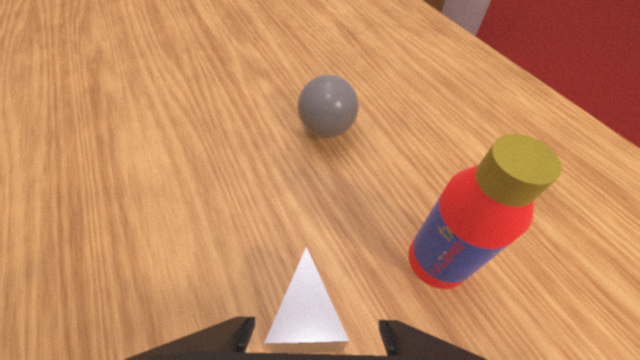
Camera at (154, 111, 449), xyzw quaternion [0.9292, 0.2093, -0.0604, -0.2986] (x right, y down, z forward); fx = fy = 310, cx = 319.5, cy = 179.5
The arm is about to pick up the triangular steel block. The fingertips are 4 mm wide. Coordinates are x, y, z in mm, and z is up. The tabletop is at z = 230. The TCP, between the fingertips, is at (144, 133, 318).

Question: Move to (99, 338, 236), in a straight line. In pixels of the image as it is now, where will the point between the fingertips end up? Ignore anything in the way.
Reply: (364, 116)

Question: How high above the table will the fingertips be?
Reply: 6 mm

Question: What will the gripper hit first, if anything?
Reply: The bottle

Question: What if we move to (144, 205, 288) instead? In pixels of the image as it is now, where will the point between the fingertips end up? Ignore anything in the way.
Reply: (368, 215)
